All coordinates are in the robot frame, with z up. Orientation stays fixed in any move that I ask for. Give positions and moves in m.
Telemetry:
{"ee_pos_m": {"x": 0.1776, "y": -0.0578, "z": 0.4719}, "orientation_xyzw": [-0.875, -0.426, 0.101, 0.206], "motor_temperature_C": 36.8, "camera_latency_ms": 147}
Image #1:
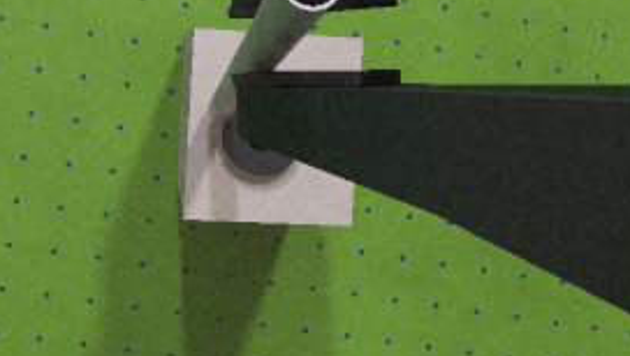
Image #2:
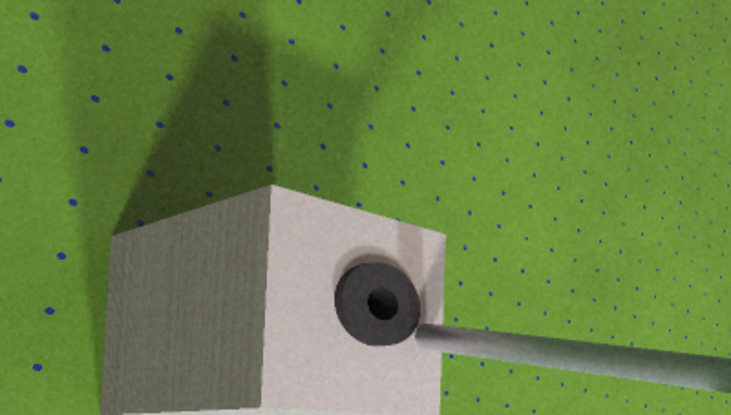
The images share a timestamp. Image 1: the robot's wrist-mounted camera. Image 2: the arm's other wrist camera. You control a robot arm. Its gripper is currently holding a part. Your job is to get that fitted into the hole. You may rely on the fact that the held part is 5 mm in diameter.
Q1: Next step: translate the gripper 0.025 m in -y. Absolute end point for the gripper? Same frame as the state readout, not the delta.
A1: {"x": 0.1776, "y": -0.0828, "z": 0.4719}
